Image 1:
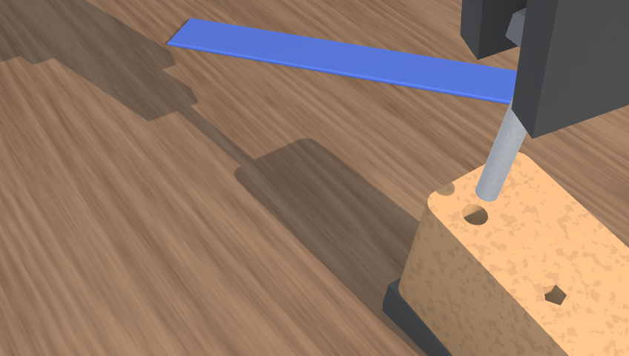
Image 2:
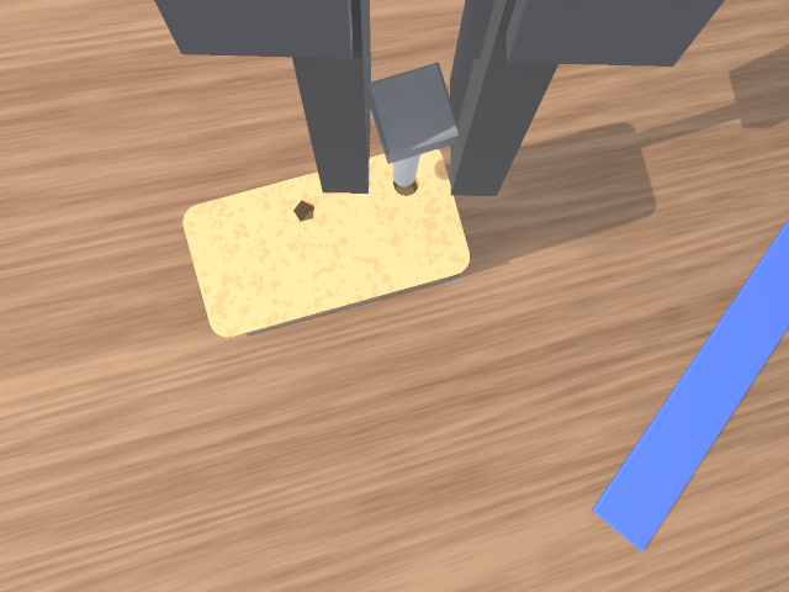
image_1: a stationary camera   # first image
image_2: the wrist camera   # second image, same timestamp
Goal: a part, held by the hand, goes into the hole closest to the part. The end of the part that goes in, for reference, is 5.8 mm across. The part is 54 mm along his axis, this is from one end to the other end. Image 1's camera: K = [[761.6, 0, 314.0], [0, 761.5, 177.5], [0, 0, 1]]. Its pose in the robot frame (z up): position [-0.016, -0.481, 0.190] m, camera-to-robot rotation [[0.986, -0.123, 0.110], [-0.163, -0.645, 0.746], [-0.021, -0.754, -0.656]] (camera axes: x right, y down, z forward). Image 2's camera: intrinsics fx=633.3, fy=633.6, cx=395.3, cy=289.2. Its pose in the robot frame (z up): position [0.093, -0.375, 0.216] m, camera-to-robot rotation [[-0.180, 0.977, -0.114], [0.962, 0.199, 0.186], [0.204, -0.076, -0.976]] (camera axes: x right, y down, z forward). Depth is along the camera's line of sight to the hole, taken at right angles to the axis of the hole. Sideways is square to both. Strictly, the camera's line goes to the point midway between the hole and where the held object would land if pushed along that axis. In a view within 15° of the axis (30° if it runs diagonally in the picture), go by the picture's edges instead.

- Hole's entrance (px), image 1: (474, 214)
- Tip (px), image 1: (486, 192)
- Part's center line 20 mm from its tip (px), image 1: (510, 137)
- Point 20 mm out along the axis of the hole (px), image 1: (496, 164)
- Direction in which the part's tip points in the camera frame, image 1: [-0.09, 0.64, 0.77]
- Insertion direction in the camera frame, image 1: [-0.09, 0.64, 0.77]
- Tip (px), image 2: (404, 175)
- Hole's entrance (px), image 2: (406, 183)
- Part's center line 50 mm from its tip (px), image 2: (412, 115)
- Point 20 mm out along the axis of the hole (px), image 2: (408, 166)
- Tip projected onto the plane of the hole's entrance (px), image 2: (403, 183)
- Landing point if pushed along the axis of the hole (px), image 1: (476, 216)
